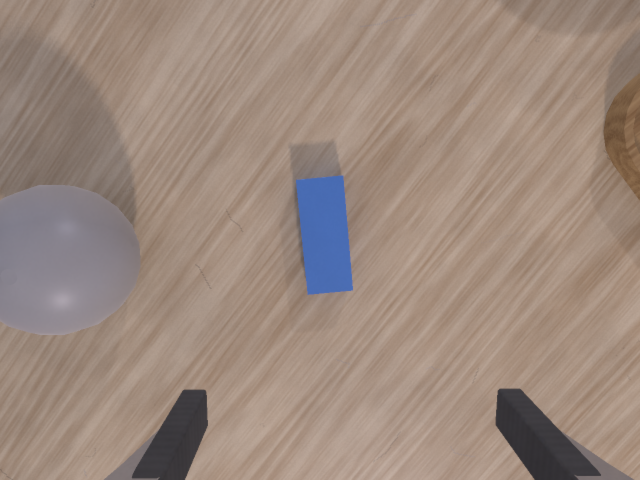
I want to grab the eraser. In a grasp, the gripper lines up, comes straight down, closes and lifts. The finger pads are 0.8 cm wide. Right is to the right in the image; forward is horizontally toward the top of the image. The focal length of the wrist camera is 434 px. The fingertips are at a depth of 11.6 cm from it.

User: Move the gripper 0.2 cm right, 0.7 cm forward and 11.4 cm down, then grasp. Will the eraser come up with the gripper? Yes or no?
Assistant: Yes
